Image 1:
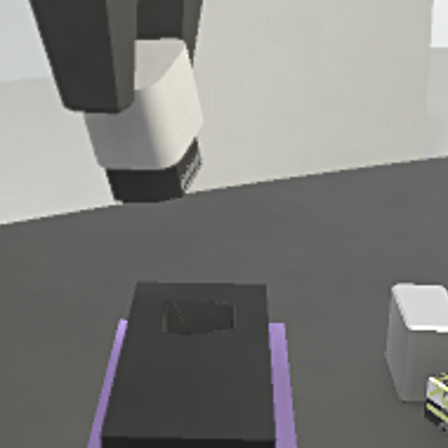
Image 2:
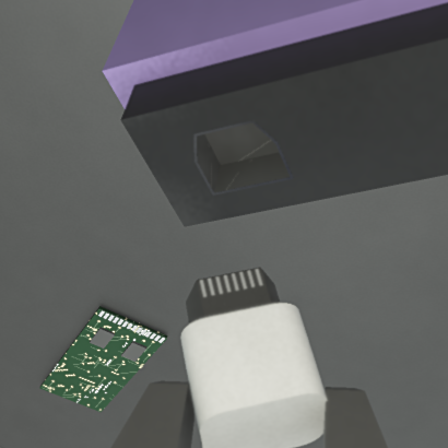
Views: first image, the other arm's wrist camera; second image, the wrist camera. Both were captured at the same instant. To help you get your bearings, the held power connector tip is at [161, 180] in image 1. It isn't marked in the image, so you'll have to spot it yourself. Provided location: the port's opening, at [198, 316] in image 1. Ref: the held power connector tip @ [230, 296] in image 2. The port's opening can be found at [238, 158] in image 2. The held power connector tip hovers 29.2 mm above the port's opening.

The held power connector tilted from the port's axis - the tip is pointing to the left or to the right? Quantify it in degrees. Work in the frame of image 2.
20° left
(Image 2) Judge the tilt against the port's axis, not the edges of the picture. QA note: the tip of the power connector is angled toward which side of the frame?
Left
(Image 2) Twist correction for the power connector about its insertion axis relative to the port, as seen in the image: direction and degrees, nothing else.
counterclockwise 19°
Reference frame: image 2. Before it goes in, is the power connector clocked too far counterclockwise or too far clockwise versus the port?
clockwise
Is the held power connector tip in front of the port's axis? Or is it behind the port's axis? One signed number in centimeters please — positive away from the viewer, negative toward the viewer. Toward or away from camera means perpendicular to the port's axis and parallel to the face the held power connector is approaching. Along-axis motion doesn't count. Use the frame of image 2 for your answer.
+0.6
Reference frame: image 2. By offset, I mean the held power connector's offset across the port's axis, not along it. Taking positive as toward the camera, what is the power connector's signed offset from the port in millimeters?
-6 mm
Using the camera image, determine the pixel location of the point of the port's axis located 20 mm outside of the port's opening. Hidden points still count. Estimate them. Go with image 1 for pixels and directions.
[198, 225]
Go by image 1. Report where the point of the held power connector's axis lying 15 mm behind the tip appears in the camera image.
[144, 115]
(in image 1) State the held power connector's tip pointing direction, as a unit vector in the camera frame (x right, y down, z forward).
[0.18, 0.71, 0.68]
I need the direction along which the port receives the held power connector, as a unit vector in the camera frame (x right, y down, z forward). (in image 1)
[-0.01, 0.89, 0.46]
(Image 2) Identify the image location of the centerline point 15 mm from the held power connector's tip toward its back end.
[249, 369]
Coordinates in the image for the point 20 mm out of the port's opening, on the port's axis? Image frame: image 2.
[223, 230]
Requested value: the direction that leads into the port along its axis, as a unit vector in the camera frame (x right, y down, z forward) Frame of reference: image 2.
[0.10, -0.71, 0.70]
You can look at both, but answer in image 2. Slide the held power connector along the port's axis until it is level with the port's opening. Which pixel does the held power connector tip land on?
[250, 185]
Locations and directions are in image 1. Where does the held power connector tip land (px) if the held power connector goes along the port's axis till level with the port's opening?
[163, 315]
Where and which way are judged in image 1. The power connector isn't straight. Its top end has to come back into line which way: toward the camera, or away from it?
away
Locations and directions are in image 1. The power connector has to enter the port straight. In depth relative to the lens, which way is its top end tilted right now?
Toward the lens
